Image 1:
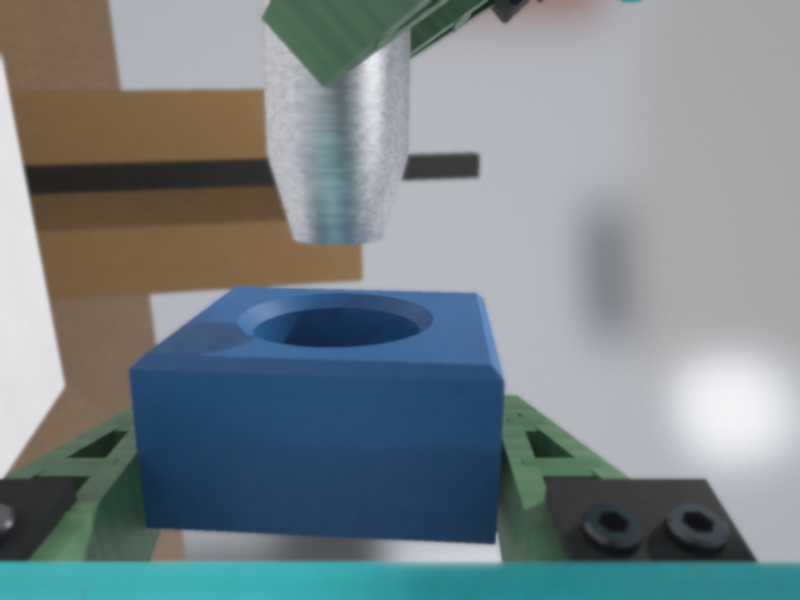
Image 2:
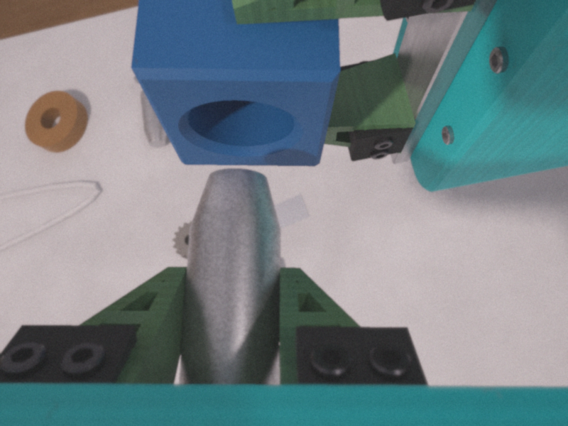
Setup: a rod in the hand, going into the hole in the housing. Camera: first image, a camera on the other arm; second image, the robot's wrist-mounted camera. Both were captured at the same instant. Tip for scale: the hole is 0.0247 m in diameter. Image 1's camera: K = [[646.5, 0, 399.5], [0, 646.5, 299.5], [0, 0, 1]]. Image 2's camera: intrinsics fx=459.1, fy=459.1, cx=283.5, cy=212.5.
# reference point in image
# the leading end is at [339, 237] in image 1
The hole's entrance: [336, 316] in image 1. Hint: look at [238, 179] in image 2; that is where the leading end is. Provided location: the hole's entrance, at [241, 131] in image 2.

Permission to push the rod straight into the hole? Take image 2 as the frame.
Yes. It's lined up and straight, so slide it straight in.
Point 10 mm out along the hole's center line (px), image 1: [336, 249]
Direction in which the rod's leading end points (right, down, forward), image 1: [-0.01, 0.97, 0.25]
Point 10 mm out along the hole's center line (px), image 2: [239, 172]
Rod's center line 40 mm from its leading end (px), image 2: [230, 367]
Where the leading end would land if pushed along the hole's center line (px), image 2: [239, 131]
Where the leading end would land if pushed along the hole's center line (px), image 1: [340, 316]
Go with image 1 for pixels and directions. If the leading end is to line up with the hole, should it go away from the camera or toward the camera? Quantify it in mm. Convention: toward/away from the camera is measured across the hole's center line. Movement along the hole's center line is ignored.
Toward, 0.2 mm
